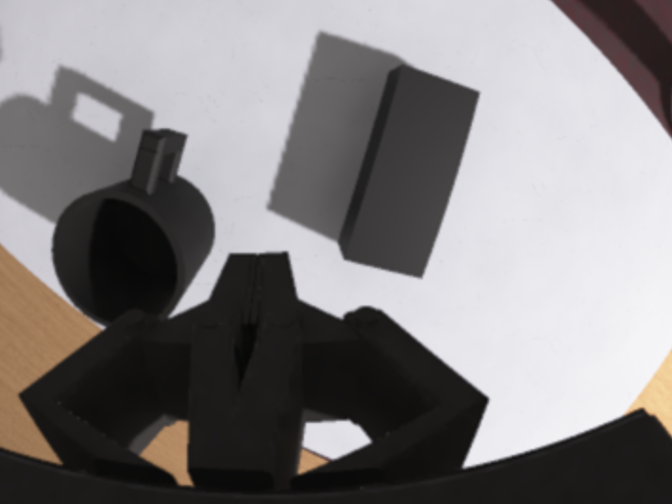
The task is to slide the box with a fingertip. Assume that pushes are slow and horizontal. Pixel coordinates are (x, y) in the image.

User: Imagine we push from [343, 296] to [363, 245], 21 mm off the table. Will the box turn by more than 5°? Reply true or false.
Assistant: false
